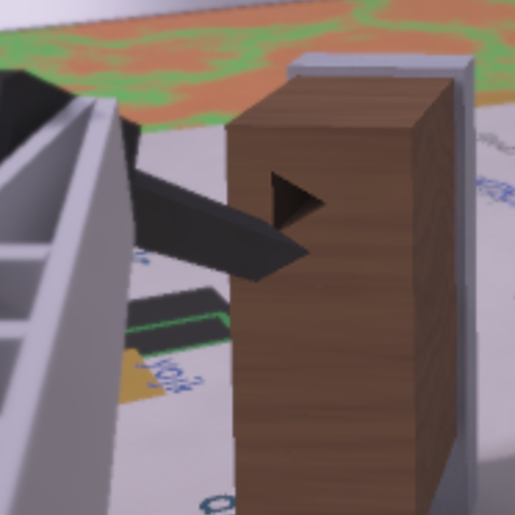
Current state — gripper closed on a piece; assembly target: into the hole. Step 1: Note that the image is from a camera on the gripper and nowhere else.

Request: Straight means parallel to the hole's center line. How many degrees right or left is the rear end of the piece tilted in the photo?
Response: 4° left.

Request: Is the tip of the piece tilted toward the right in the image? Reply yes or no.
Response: yes

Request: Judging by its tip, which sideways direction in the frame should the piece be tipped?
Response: Left

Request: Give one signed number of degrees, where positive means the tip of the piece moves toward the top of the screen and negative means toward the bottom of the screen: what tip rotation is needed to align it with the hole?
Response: 25

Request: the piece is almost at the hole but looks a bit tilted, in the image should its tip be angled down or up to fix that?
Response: its tip should be angled up.

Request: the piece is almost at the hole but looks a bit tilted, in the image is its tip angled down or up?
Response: its tip is angled down.

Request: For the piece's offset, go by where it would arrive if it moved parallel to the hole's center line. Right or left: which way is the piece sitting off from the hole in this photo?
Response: right

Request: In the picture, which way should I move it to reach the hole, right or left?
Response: left
